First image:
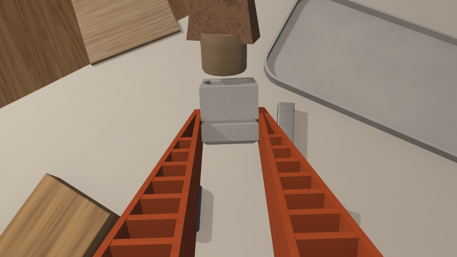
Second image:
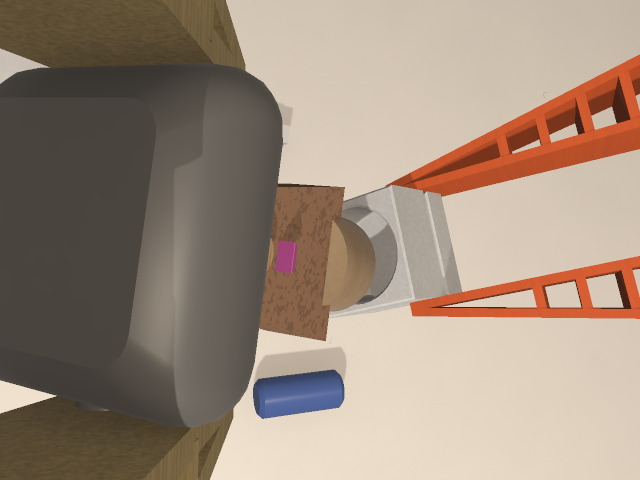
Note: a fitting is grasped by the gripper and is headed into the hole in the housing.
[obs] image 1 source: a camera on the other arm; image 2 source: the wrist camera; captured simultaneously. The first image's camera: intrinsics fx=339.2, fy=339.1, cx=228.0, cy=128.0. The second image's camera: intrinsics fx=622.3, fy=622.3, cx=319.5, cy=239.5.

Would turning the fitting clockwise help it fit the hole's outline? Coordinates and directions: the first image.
No.
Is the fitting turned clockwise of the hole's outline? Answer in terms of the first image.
Yes.
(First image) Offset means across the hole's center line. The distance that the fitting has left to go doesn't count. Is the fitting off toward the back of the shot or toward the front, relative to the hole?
Toward the back
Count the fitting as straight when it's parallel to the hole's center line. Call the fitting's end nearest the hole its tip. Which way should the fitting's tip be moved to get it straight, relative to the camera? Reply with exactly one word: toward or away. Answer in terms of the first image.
toward
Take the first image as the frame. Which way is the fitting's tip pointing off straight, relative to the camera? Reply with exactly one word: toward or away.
away
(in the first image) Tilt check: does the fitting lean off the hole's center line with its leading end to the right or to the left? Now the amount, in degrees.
1° left
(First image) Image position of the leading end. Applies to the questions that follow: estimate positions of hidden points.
(224, 68)
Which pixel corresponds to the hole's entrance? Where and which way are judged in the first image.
(228, 81)
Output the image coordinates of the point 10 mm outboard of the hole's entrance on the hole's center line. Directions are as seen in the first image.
(227, 56)
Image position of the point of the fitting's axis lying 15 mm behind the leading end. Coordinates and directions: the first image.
(223, 32)
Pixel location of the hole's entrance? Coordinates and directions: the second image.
(353, 254)
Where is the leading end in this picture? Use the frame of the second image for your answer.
(332, 264)
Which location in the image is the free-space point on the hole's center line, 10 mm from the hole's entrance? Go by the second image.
(324, 254)
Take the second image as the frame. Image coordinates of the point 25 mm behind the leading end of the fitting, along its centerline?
(271, 255)
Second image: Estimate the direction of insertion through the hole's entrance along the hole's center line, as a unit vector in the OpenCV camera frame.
[0.60, 0.02, 0.80]
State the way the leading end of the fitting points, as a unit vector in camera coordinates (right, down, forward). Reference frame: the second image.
[0.41, 0.09, 0.91]
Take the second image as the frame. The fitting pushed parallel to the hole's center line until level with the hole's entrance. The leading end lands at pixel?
(346, 263)
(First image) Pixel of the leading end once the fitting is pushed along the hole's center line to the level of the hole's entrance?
(224, 80)
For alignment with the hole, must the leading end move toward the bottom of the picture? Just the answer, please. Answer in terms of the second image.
no
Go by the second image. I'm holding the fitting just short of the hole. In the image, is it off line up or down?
down
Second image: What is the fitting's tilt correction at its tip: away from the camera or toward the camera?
The tip needs 13° toward the camera.
